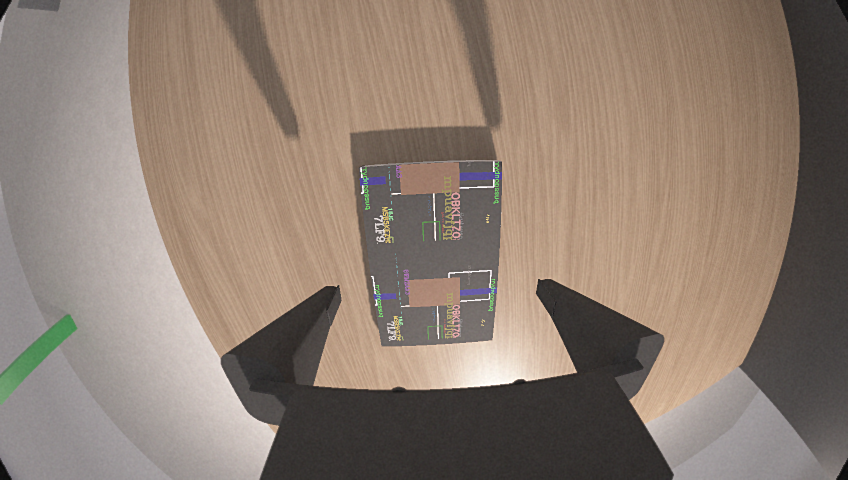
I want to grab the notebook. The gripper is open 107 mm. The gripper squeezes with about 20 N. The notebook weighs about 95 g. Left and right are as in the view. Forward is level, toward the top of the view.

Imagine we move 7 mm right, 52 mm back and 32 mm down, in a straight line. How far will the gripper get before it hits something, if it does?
All the way

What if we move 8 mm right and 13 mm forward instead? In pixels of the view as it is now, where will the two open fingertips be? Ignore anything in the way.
[353, 271] and [554, 264]

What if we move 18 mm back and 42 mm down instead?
[357, 284] and [511, 279]

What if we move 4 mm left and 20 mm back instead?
[337, 321] and [524, 315]
